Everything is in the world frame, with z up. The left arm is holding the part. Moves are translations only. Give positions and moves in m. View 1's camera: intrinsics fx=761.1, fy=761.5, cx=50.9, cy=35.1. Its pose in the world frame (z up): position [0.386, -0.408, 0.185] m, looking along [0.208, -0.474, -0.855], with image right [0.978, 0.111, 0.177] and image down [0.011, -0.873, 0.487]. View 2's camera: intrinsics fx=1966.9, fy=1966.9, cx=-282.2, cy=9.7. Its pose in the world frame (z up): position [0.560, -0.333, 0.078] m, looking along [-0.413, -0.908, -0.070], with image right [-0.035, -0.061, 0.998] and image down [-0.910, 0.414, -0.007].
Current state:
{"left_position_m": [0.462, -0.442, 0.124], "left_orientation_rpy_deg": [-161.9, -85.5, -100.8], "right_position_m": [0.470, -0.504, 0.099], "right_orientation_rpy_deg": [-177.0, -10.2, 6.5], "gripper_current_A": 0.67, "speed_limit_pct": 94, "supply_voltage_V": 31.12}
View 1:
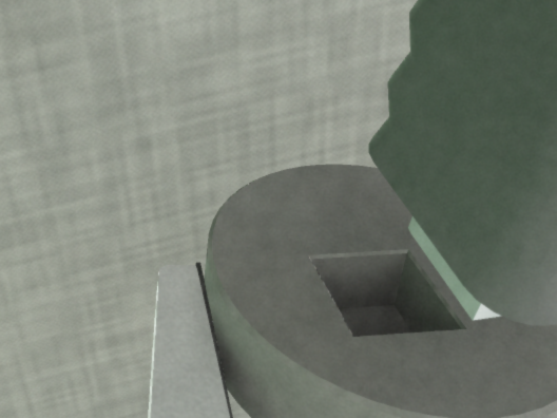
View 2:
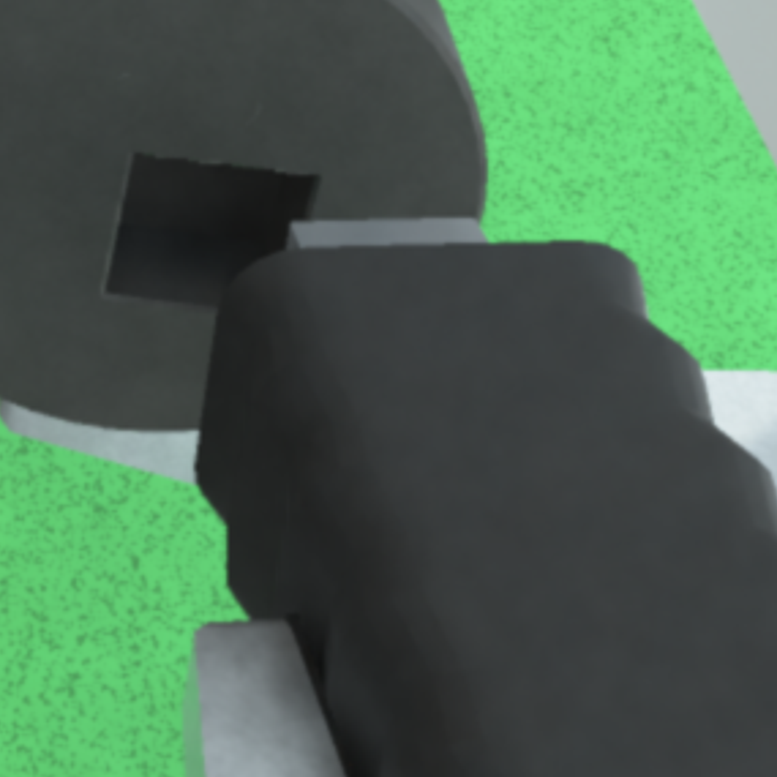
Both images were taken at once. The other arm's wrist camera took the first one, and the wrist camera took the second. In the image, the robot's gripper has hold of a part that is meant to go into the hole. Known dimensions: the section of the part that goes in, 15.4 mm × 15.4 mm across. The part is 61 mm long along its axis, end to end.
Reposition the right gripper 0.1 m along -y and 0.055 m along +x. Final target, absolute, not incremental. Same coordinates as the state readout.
[0.525, -0.604, 0.099]
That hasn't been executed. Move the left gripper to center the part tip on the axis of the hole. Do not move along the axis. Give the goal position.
[0.456, -0.444, 0.112]
